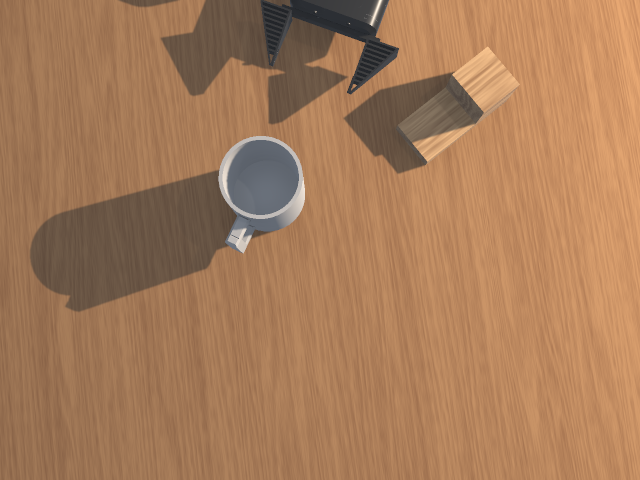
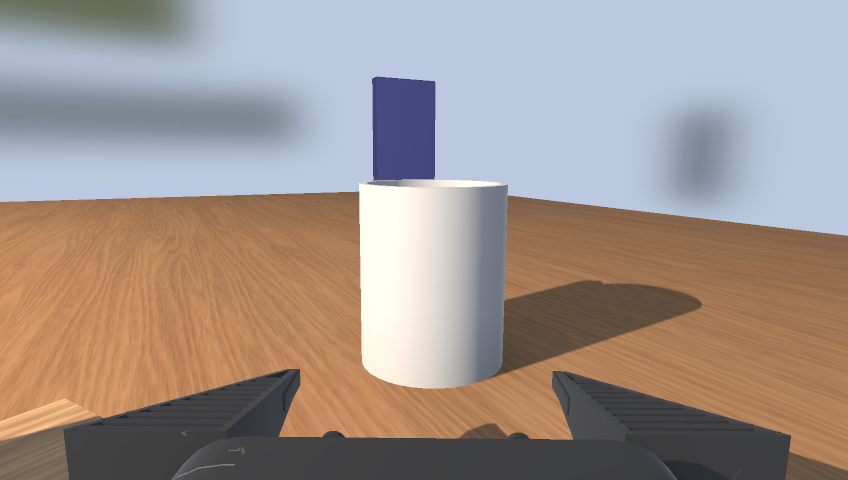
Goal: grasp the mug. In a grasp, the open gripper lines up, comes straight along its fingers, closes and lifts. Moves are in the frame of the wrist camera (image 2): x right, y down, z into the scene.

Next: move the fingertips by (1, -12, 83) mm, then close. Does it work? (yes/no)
no

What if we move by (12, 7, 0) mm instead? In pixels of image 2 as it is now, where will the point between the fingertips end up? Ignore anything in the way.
(466, 400)

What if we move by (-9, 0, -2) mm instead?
(394, 379)

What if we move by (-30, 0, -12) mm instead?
(318, 389)

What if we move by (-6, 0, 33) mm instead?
(409, 353)

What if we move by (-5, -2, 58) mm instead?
(413, 334)

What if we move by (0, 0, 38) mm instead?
(425, 350)

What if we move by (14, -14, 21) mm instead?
(466, 321)

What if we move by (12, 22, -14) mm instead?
(470, 472)
